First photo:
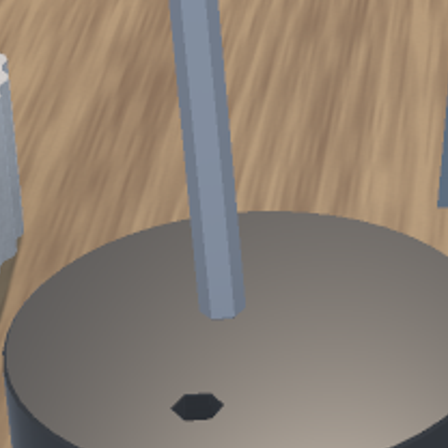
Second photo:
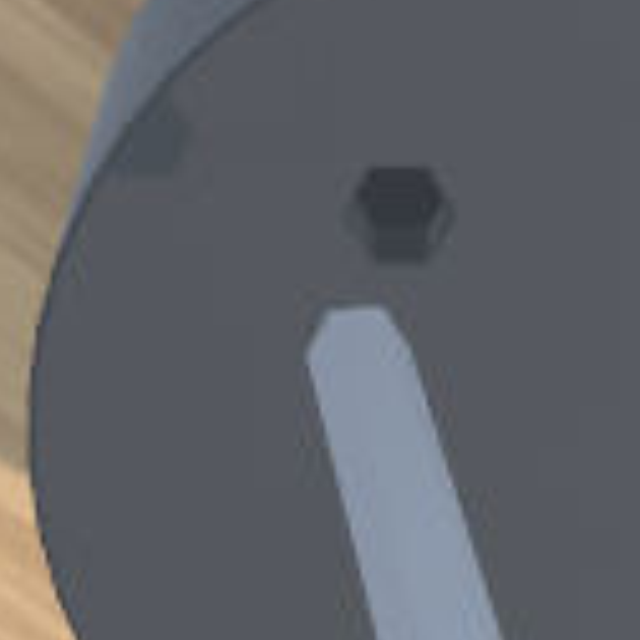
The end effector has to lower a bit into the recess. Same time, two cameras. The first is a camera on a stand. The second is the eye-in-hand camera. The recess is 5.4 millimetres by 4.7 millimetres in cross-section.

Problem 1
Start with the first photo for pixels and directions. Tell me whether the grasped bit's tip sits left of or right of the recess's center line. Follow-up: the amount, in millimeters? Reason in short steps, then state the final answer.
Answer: Leading end at (222, 311), recess at (197, 406)
Gap along the axis ≈ 12.1 mm
Pushed straight in, it lands at (228, 406)
Its miss has a component of 30.6 px right
Scale that way ≈ 9.36 px/mm
Offset = 30.6 / 9.36 = 3.3 mm
=> right, 3.3 mm

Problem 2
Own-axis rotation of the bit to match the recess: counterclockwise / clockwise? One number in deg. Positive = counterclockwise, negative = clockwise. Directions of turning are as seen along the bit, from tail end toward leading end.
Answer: 0

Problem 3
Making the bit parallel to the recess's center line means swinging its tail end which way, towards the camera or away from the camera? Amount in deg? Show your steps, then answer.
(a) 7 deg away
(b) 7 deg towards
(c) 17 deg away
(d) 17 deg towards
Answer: Leading end at (222, 311)
30 mm back along its center line: (197, 45)
If it were straight, that would be at (208, 58)
The difference has a component of 15.2 px away from the camera
At about 4.39 px/mm, that's 15.2 / 4.39 = 3.5 mm
Its tail end leans asin(3.5 / 30) = 7° that way, so its leading end points towards the camera
=> b

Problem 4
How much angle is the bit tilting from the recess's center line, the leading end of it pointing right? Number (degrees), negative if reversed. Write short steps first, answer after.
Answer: Leading end at (222, 311)
30 mm back along its center line: (197, 45)
If it were straight, that would be at (208, 58)
The difference has a component of 10.0 px left
At about 10.09 px/mm, that's 10.0 / 10.09 = 1.0 mm
Its tail end leans asin(1.0 / 30) = 2° that way, so its leading end points right
=> 2

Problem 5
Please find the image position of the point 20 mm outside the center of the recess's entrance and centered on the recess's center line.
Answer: (187, 248)

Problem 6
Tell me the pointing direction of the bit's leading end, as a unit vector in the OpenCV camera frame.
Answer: [0.02, 0.92, 0.38]

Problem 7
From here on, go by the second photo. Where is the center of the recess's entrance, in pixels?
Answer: (398, 215)

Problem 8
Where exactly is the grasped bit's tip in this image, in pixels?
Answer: (357, 349)

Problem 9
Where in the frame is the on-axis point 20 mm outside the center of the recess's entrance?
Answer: (394, 348)

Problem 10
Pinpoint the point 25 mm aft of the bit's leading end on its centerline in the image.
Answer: (417, 560)

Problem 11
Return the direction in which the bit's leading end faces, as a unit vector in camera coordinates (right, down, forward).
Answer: [-0.15, -0.52, 0.84]

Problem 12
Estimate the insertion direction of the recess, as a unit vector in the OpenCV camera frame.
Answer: [-0.03, -0.50, 0.87]

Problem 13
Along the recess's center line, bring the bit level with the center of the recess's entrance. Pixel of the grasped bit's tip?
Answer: (362, 269)
